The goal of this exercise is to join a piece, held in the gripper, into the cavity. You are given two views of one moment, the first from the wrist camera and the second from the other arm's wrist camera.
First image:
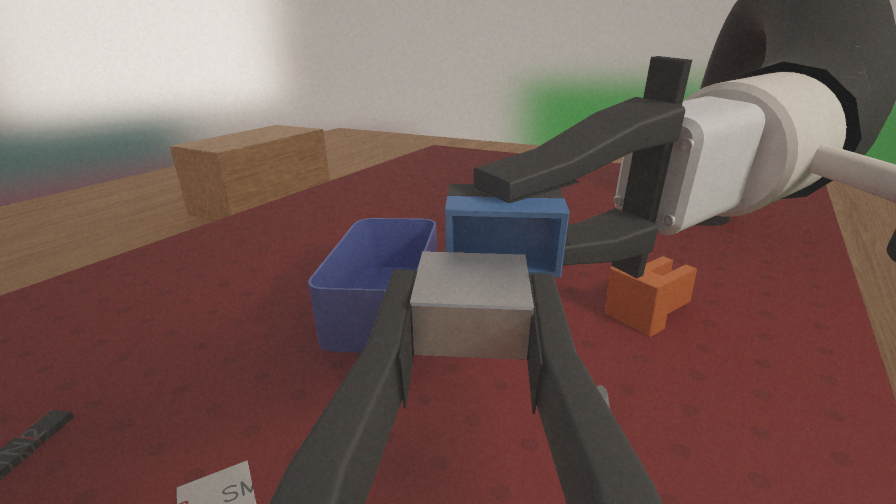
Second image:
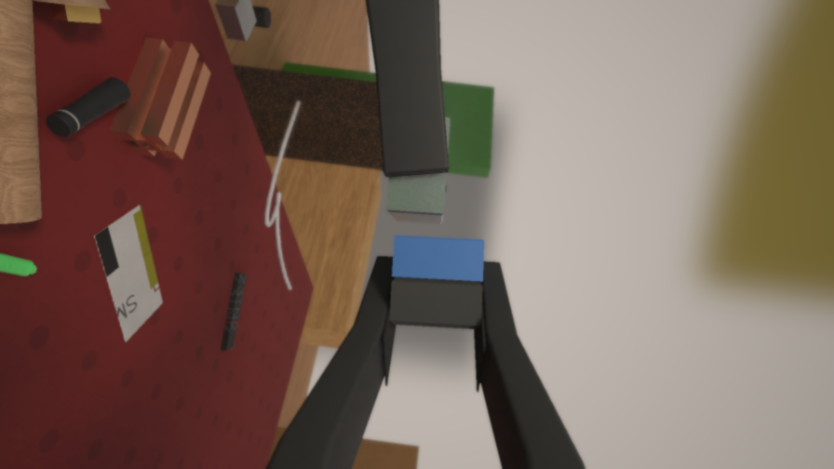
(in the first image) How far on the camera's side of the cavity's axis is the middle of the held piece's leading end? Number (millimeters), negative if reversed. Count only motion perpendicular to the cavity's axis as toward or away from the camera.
-7
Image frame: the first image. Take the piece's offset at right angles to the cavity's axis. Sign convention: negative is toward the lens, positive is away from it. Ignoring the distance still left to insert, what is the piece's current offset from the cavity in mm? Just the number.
7
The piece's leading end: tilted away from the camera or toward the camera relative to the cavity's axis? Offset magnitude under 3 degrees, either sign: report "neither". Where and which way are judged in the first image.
neither
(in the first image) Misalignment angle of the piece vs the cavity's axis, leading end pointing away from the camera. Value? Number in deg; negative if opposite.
1
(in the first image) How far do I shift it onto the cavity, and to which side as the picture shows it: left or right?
10 mm to the right
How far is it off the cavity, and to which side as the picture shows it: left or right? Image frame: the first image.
10 mm to the left
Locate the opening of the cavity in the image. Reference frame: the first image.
(504, 244)
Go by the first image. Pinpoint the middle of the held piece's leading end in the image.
(472, 276)
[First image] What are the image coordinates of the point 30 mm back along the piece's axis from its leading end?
(470, 333)
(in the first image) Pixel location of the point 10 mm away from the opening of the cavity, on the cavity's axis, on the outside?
(506, 260)
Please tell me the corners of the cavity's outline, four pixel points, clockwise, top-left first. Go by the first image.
(452, 215), (561, 218), (555, 272), (451, 269)
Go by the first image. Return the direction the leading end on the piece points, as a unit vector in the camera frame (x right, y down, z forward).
[0.07, -0.46, 0.89]
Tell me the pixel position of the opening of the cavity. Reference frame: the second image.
(439, 240)
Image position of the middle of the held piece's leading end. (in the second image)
(417, 218)
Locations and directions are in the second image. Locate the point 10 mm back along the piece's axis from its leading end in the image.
(419, 189)
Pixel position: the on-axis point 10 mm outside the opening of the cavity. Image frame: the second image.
(440, 208)
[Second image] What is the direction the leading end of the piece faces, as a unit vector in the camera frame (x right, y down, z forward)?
[-0.07, 1.00, -0.06]
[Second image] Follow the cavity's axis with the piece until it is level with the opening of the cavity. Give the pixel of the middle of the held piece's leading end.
(415, 241)
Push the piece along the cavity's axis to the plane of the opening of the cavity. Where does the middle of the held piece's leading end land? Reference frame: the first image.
(473, 264)
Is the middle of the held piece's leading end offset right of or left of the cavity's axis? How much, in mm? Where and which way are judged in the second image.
left, 7 mm
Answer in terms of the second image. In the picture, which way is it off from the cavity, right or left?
left
